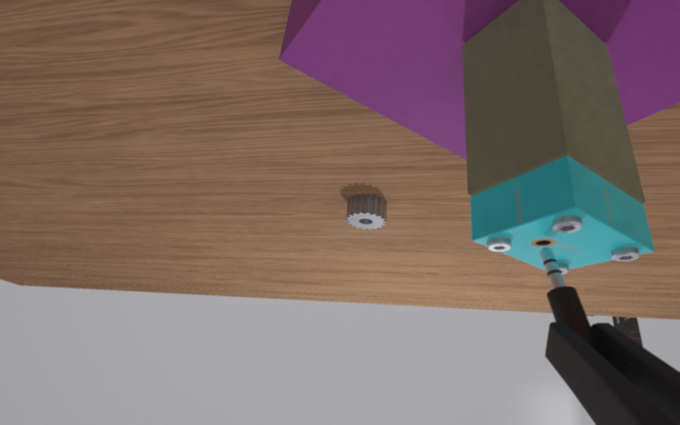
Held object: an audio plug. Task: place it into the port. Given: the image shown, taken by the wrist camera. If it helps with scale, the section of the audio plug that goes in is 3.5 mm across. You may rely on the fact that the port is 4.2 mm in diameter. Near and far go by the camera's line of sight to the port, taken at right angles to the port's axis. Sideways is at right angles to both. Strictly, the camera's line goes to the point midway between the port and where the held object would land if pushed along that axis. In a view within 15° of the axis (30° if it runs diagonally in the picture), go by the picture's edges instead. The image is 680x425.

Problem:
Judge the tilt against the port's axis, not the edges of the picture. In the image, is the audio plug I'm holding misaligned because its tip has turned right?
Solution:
No
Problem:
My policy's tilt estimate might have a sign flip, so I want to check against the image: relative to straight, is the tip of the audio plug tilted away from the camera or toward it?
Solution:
The tip is tilted away from the camera.
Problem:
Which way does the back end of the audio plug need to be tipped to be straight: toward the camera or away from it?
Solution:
The back end needs to be tipped away from the camera.
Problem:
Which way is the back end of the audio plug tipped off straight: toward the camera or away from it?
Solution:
The back end is tipped toward the camera.
